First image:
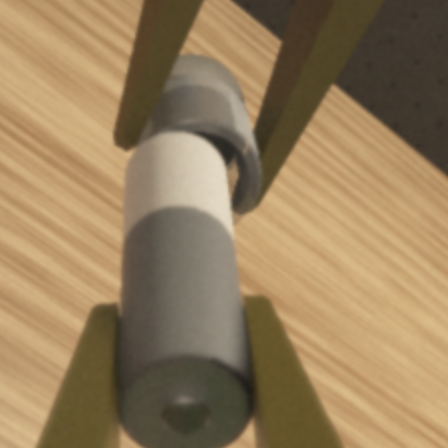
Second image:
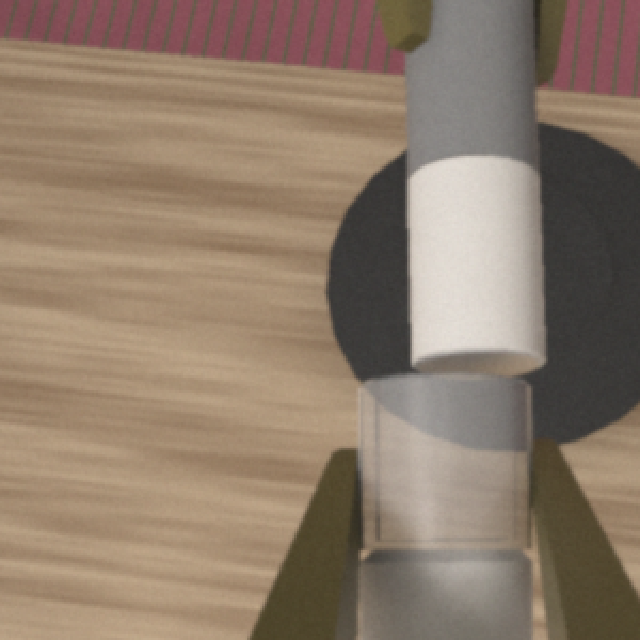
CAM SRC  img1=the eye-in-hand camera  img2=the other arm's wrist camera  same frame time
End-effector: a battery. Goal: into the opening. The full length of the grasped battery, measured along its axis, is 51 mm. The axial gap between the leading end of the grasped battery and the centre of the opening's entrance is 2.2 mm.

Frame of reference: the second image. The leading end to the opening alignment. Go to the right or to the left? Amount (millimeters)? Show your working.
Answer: Leading end at (478, 366), opening at (445, 386)
Gap along the axis ≈ 2.2 mm
Pushed straight in, it lands at (478, 386)
Its miss has a component of 33.8 px to the right
Scale that way ≈ 9.38 px/mm
Offset = 33.8 / 9.38 = 3.6 mm
So: Left, 3.6 mm

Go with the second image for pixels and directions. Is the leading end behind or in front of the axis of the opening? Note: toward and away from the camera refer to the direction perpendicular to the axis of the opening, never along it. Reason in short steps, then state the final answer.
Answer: The second image: leading end at (478, 366), opening at (445, 386)
The first image: leading end at (175, 178), opening at (198, 181)
Let g be the gap along the axis, d the offset away from the second image's camera, and s the offset to the right in the second image
s ≈ 3.6 mm
In the second image it looks 2.1 mm out along the axis: 0.99 g - 0.15 d = 2.1
In the first image it looks -0.8 mm out along the axis: 0.42 g + 0.69 d - 0.59 s = -0.8
Solving: g = 2.2 mm, d = 0.6 mm
So: Behind

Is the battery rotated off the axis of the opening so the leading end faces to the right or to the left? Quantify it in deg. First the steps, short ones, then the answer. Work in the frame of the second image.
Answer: Leading end at (478, 366)
30 mm back along its center line: (471, 97)
If it were straight, that would be at (476, 90)
The difference has a component of 5.5 px to the left
At about 9.19 px/mm, that's 5.5 / 9.19 = 0.6 mm
Its back end leans asin(0.6 / 30) = 1° that way, so its leading end points to the right
So: Right, 1°

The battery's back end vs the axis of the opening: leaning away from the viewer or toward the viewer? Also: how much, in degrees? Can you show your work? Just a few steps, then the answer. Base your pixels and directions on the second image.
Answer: Leading end at (478, 366)
30 mm back along its center line: (471, 97)
If it were straight, that would be at (476, 90)
The difference has a component of 6.9 px away from the viewer
At about 3.88 px/mm, that's 6.9 / 3.88 = 1.8 mm
Its back end leans asin(1.8 / 30) = 3° that way, so its leading end points toward the viewer
So: Away, 3°

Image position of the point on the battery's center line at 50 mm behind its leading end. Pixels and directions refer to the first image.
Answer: (185, 410)

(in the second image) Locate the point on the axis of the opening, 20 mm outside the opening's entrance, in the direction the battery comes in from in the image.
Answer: (444, 200)

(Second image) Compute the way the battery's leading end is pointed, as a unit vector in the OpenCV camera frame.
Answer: [0.03, 0.99, -0.10]

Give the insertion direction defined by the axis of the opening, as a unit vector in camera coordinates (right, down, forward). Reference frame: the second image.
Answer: [0.01, 1.00, -0.04]

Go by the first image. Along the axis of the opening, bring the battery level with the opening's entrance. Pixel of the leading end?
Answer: (174, 172)
